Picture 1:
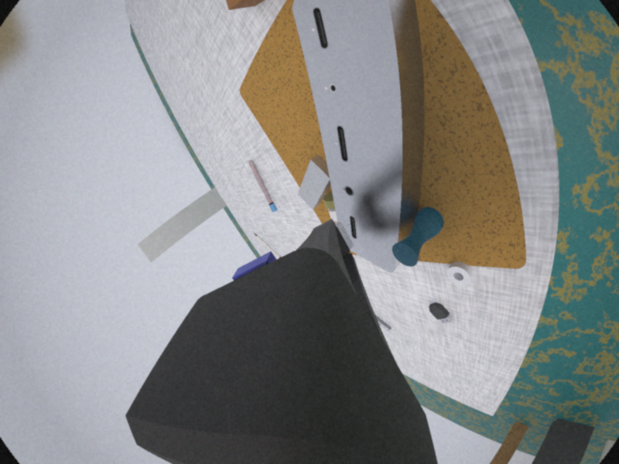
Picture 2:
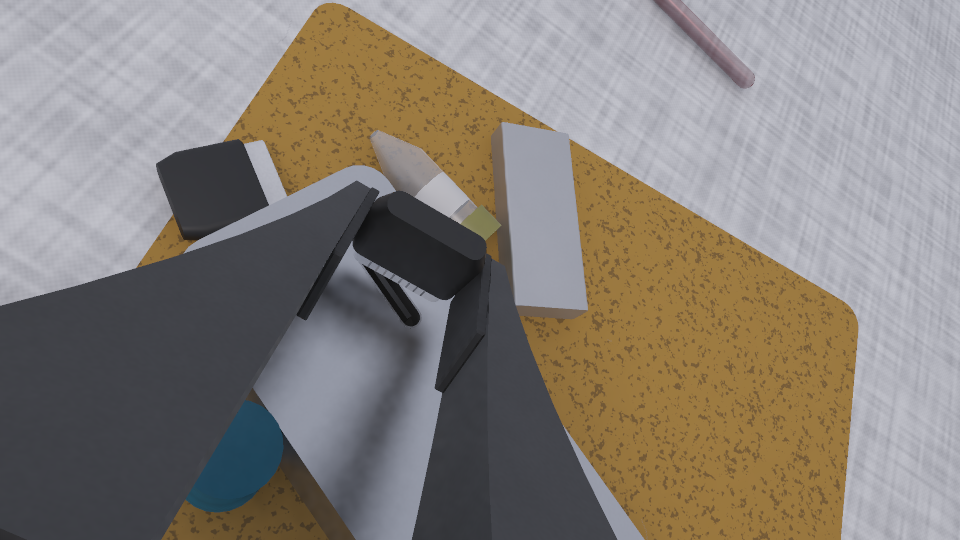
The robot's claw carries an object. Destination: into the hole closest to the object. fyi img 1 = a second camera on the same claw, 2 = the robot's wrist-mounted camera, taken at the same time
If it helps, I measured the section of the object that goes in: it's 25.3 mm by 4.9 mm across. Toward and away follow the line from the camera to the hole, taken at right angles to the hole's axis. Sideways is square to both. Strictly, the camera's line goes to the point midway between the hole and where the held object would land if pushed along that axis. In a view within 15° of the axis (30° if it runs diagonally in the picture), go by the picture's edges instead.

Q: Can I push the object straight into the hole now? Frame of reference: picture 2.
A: Not yet. Roll the object 28° clockwise, as seen from its tail end. Then push it straight in.
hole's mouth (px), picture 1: (353, 227)
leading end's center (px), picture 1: (346, 234)
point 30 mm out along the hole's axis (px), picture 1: (329, 249)
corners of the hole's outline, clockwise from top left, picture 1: (349, 215), (354, 217), (356, 239), (352, 236)
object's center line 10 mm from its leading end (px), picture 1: (338, 241)
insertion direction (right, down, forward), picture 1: [0.71, -0.58, 0.40]
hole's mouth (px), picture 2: (388, 285)
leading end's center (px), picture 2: (397, 274)
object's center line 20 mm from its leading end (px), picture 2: (421, 245)
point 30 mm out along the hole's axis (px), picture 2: (422, 244)
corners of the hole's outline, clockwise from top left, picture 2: (353, 252), (369, 242), (423, 319), (407, 329)
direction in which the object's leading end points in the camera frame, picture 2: [-0.38, 0.35, 0.86]
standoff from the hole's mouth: 9 mm
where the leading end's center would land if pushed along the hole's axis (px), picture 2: (388, 285)
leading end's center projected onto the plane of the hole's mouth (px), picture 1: (353, 227)
